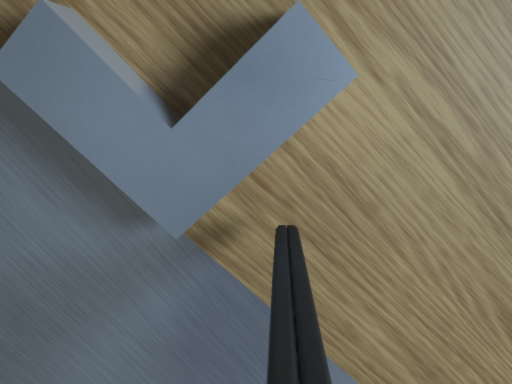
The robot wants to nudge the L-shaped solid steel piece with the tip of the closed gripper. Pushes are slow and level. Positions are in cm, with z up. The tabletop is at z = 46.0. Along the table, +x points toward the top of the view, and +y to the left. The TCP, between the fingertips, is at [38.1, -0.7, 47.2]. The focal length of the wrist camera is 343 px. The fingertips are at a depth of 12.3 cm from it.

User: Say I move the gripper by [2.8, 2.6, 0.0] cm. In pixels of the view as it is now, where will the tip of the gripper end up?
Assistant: [211, 152]

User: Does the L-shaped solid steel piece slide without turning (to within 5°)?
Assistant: Yes

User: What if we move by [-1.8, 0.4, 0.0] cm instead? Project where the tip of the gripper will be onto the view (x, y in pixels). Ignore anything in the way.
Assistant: [273, 272]
